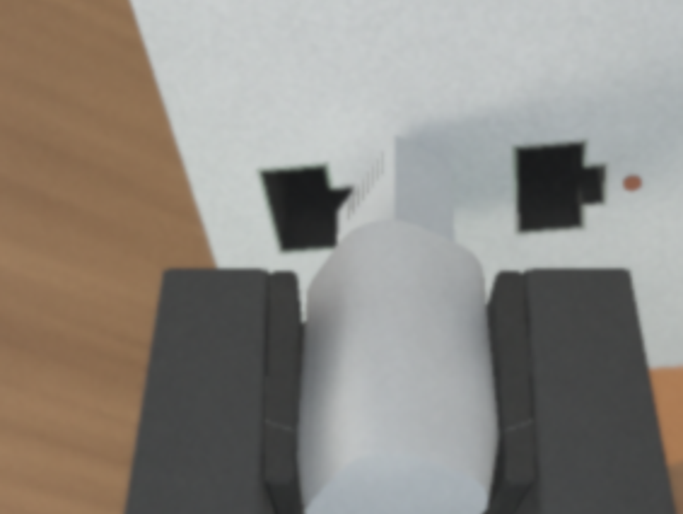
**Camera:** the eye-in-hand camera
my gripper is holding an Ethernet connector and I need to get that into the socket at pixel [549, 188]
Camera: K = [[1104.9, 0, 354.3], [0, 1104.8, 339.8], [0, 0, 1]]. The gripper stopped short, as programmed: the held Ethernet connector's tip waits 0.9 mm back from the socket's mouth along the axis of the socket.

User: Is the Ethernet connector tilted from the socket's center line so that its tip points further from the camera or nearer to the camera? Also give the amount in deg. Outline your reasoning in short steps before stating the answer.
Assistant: Tip at x=393, y=185
30 mm back along its center line: x=395, y=405
If it were straight, that would be at x=393, y=413
The difference has a component of 8.1 px nearer to the camera
At about 7.05 px/mm, that's 8.1 / 7.05 = 1.1 mm
Its tail end leans asin(1.1 / 30) = 2° that way, so its tip points further from the camera
Answer: further, 2°
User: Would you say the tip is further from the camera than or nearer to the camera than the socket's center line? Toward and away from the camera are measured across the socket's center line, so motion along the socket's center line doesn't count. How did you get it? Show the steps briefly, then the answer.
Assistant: Tip at x=393, y=185, socket at x=549, y=188
Gap along the axis ≈ 0.9 mm
Pushed straight in, it lands at x=393, y=179
Its miss has a component of 22.5 px nearer to the camera
Scale that way ≈ 7.17 px/mm
Offset = 22.5 / 7.17 = 3.1 mm
Answer: nearer
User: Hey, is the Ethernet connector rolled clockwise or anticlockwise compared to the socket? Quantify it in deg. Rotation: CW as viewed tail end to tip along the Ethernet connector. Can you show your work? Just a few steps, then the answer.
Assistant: Across its tip, its midline runs from x=356, y=168 to x=429, y=201
Matched to the socket, that would run from x=351, y=189 to x=435, y=181
So it's rolled about 37° clockwise
Answer: clockwise, 37°
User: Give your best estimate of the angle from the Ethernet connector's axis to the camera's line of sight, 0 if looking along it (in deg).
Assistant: 39°
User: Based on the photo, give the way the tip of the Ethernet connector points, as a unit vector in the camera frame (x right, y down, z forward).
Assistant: [0.02, -0.73, 0.68]
